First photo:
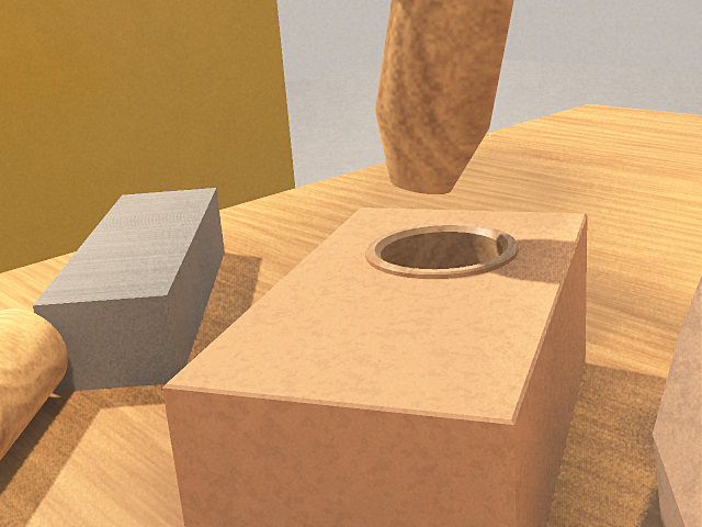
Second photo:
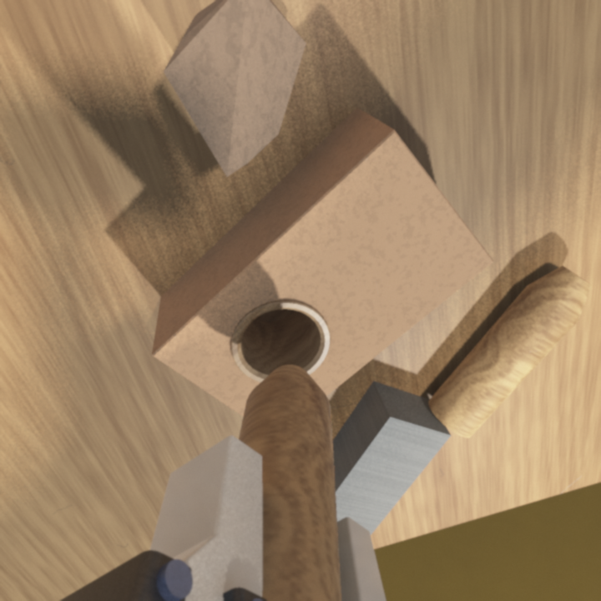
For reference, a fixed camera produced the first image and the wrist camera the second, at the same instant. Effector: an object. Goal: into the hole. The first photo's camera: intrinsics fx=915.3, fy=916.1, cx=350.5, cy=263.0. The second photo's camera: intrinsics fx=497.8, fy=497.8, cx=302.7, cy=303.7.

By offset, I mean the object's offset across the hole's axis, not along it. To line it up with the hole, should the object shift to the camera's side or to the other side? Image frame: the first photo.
the camera's side
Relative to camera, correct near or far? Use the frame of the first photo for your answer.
Near
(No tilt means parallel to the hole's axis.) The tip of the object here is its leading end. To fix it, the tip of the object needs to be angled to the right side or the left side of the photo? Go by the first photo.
It needs to be angled to the right side.
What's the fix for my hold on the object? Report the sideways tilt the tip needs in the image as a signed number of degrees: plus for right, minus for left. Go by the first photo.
12°
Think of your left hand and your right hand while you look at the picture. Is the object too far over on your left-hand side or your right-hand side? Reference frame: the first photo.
It's too far over on the left-hand side.
